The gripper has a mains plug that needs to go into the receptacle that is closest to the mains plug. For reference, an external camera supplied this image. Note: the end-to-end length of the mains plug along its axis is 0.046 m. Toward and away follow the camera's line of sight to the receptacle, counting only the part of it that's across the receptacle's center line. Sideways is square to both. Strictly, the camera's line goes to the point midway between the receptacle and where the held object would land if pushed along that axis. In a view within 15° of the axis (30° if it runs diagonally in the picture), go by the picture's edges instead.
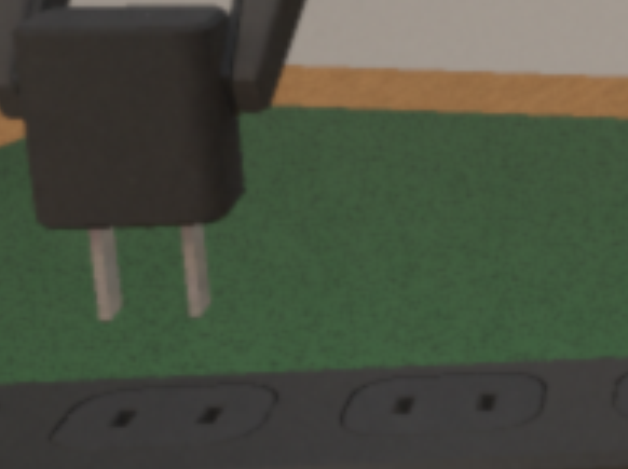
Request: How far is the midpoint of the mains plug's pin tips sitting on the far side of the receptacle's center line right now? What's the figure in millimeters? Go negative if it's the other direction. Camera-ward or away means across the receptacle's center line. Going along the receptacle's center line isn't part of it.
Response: 0
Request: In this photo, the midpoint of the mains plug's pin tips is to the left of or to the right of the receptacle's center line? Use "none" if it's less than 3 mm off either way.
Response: none
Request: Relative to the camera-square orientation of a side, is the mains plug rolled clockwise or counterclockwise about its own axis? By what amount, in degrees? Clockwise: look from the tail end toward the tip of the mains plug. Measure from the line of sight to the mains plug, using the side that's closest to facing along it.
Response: 15° clockwise
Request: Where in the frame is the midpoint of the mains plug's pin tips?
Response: (156,313)
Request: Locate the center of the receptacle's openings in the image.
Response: (167,415)
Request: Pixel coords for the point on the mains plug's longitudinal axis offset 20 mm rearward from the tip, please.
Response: (142,186)
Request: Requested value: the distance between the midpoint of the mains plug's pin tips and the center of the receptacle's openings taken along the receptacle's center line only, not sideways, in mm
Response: 17
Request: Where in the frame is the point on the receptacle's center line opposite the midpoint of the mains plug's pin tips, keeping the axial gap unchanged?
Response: (156,313)
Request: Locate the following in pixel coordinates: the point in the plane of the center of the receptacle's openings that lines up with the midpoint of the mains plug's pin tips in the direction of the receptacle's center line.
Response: (167,415)
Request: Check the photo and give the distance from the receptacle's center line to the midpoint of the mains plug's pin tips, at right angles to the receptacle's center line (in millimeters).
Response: 0
